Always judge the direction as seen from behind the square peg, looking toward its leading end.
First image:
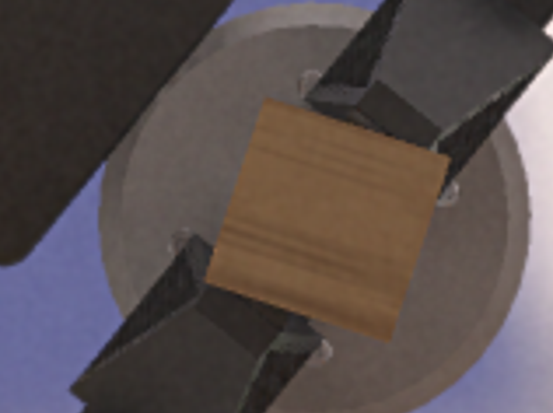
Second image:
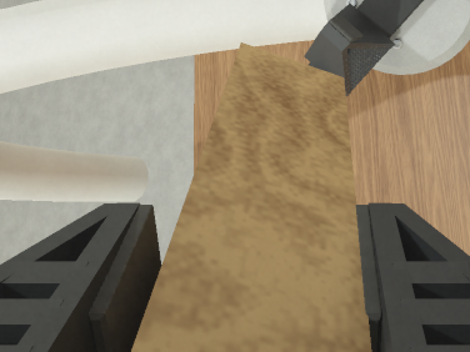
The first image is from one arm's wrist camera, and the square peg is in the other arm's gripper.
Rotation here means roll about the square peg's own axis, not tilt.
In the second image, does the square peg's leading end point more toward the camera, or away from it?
Away
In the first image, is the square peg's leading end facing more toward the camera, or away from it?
Toward
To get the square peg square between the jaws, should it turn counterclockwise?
Yes
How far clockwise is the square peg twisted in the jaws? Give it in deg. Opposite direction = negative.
20.7
